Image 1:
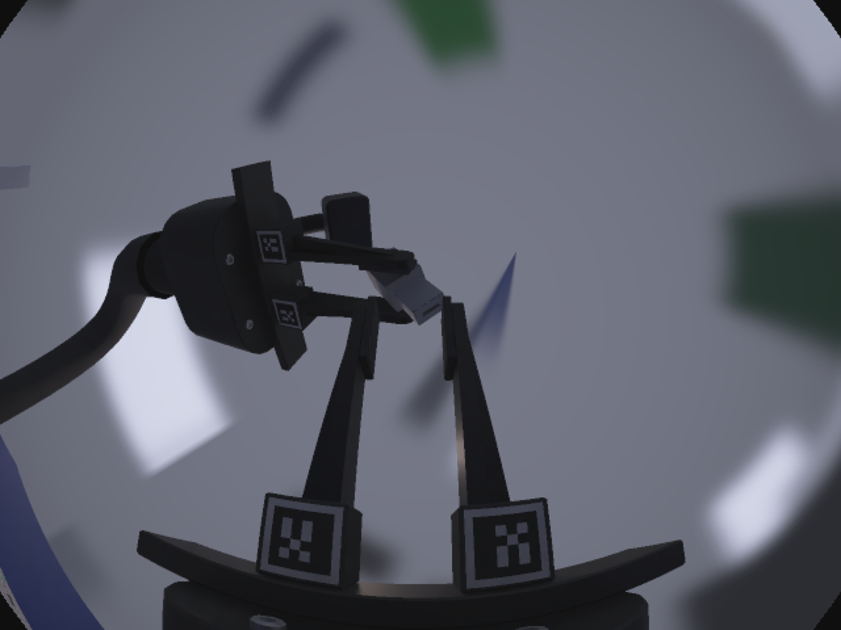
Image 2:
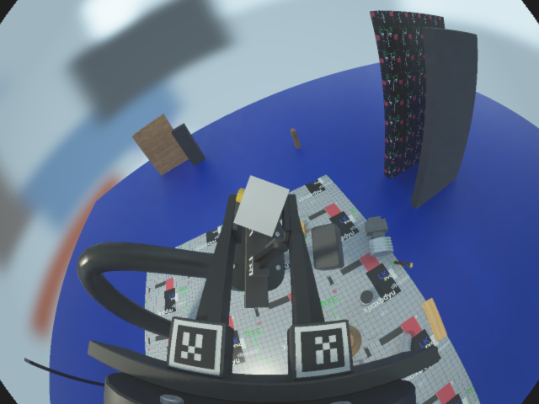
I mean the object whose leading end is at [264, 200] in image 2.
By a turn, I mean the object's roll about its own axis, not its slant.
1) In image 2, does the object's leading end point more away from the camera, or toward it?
away
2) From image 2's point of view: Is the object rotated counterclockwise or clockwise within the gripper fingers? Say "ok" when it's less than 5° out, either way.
clockwise
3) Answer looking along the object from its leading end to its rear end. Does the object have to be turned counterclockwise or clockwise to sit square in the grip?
clockwise
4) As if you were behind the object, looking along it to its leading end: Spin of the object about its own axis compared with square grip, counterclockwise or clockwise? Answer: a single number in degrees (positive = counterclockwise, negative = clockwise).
-20
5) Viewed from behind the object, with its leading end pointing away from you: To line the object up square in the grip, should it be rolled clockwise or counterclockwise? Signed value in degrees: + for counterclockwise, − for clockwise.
20
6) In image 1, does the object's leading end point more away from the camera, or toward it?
toward
